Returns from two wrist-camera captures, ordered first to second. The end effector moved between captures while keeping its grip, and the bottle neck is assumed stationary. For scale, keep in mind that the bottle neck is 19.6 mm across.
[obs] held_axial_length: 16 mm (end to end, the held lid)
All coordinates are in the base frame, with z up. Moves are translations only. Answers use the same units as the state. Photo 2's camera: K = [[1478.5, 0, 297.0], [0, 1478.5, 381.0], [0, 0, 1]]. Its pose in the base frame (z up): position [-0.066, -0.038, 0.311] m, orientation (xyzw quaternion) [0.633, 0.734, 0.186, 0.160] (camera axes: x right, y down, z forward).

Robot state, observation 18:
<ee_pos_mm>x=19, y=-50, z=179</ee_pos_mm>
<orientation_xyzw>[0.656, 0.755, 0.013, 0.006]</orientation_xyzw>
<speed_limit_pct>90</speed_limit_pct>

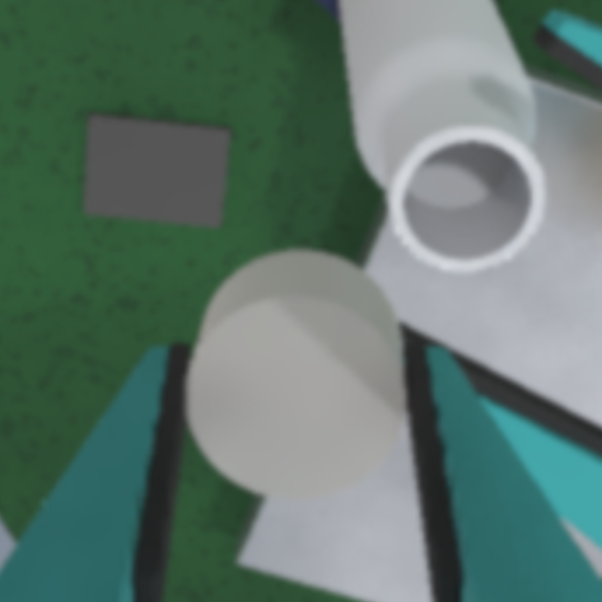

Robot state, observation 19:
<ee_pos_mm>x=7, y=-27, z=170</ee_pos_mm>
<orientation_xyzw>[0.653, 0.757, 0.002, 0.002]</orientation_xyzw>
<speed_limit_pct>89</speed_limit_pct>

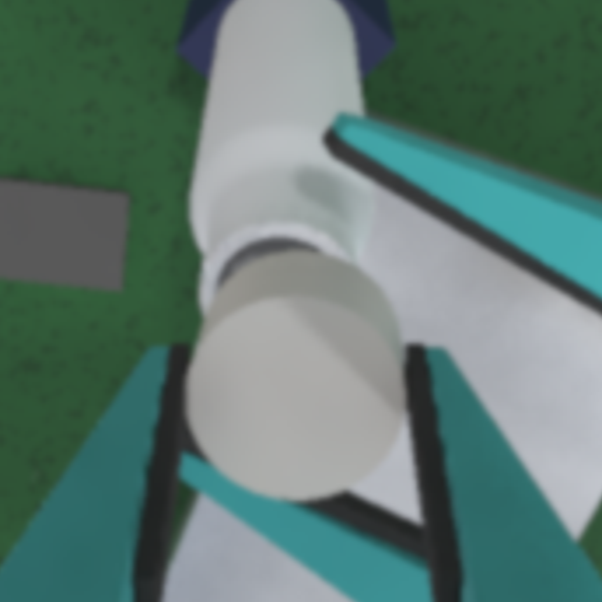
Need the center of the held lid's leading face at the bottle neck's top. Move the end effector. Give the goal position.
x=8, y=-29, z=155
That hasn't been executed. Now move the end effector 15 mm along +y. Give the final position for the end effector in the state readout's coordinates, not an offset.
x=7, y=-12, z=170
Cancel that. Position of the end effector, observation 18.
x=19, y=-50, z=179
